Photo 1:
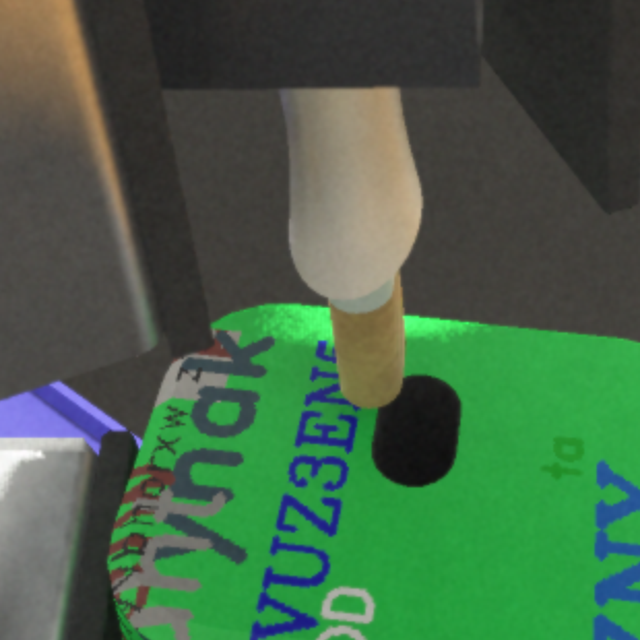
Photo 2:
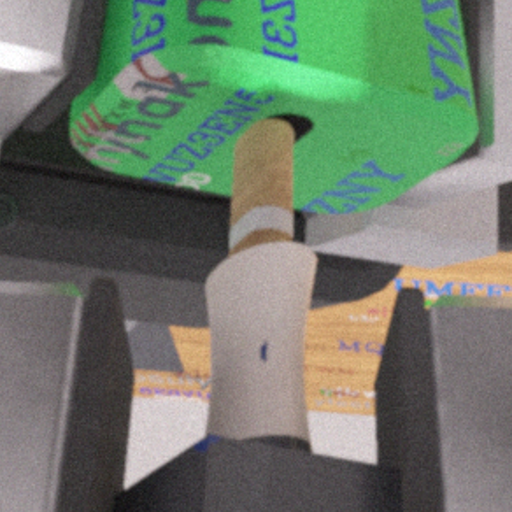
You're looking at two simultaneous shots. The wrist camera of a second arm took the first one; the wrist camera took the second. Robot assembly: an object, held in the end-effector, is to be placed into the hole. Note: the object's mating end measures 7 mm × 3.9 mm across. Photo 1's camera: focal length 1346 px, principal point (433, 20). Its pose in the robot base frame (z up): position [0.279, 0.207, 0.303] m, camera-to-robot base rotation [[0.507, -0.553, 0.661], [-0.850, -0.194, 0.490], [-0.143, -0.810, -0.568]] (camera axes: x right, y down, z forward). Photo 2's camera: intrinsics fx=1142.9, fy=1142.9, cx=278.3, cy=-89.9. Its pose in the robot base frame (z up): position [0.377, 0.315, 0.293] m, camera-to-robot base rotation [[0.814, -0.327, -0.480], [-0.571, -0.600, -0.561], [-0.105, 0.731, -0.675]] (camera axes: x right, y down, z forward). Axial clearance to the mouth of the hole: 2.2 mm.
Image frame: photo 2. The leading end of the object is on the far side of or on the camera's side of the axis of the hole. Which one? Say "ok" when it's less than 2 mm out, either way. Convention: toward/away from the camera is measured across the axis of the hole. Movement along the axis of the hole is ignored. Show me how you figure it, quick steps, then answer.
Photo 2: leading end at (263, 137), hole at (277, 133)
Photo 1: leading end at (374, 365), hole at (417, 428)
Let g be the gap along the axis, d the offset away from photo 2's camera, and s the offset to the right in photo 2
s ≈ -1.3 mm
In photo 2 it looks 0.3 mm out along the axis: 0.89 g + 0.45 d = 0.3
In photo 1 it looks 3.7 mm out along the axis: 0.6 g - 0.72 d + 0.35 s = 3.7
Solving: g = 2.3 mm, d = -3.9 mm
Answer: Camera's side
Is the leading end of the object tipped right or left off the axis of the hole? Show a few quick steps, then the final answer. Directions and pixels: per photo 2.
Leading end at (263, 137)
30 mm back along its center line: (252, 504)
If it were straight, that would be at (277, 511)
The difference has a component of 24.2 px left
At about 13.79 px/mm, that's 24.2 / 13.79 = 1.8 mm
Its back end leans asin(1.8 / 30) = 3° that way, so its leading end points right
Answer: Right
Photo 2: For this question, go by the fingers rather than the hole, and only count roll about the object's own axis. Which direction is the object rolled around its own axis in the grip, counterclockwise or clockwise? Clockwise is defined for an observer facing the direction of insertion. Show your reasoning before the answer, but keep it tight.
Across its leading end, its midline runs from (244, 131) to (283, 142)
Square in the fingers, that would run from (242, 136) to (285, 137)
So it's rolled about 26° clockwise
Answer: Clockwise
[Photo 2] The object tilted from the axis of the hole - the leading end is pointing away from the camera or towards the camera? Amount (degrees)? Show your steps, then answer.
Leading end at (263, 137)
30 mm back along its center line: (252, 504)
If it were straight, that would be at (277, 511)
The difference has a component of 5.5 px towards the camera
At about 2.7 px/mm, that's 5.5 / 2.7 = 2.0 mm
Its back end leans asin(2.0 / 30) = 4° that way, so its leading end points away from the camera
Answer: Away, 4 degrees
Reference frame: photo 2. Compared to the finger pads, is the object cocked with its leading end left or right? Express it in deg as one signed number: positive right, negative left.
0
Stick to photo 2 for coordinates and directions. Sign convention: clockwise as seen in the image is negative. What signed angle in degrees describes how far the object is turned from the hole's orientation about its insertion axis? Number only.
3
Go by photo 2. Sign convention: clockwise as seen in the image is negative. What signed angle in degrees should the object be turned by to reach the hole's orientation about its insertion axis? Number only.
-3
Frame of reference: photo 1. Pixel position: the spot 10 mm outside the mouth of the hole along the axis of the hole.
(420, 319)
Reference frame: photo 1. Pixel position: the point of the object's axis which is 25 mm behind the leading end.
(335, 37)
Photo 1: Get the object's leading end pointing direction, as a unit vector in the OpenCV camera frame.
[0.06, 0.83, 0.56]
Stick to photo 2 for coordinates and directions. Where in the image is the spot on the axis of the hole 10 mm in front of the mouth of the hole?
(282, 237)
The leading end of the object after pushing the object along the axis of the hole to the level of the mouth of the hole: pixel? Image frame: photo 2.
(263, 114)
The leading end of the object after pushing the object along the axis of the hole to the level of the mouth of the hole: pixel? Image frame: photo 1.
(374, 388)
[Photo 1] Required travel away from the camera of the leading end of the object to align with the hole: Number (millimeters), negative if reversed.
-3.0
